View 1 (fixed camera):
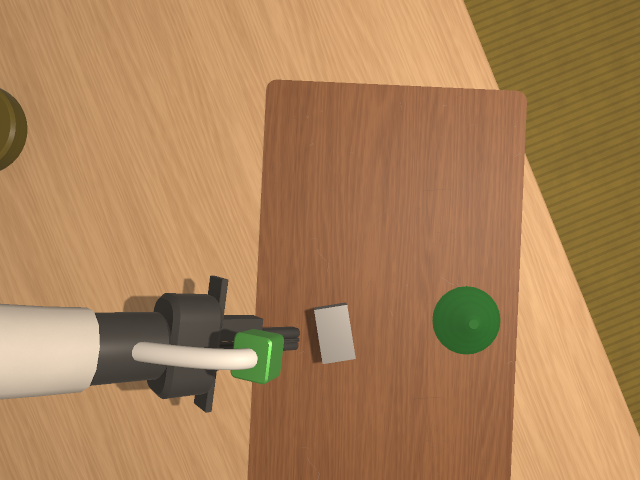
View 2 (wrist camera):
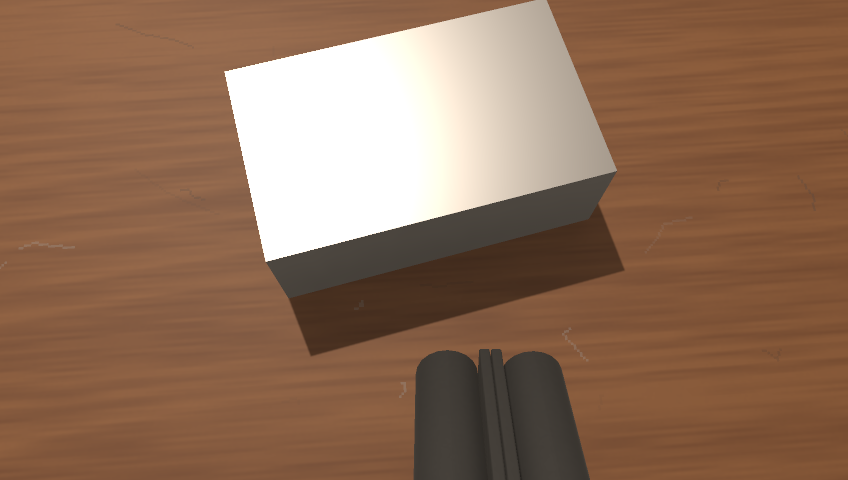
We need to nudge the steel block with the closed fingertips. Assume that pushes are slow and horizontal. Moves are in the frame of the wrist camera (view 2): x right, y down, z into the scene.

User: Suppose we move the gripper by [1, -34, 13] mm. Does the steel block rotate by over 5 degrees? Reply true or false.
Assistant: true
